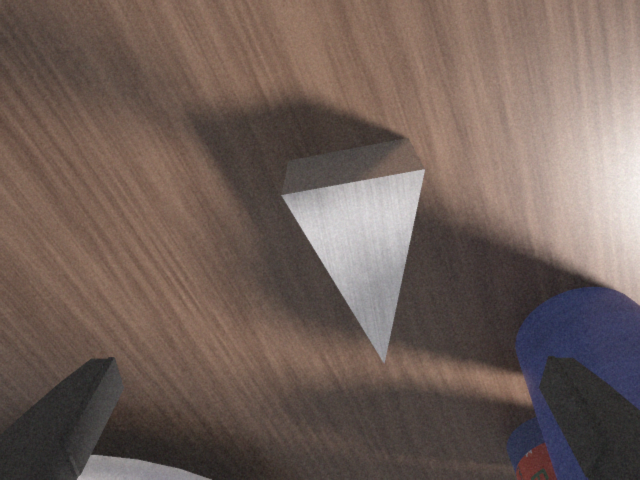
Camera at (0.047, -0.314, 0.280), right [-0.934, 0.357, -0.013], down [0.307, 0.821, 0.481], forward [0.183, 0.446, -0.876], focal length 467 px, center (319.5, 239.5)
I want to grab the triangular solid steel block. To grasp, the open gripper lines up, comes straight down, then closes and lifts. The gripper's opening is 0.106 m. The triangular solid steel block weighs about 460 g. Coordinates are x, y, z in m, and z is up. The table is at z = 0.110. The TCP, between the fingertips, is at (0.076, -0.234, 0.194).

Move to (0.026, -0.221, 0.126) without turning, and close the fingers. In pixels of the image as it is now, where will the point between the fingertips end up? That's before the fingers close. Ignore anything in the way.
(466, 227)

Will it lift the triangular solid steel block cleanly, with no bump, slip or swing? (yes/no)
no

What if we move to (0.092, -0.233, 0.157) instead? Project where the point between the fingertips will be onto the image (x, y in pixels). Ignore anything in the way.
(284, 303)
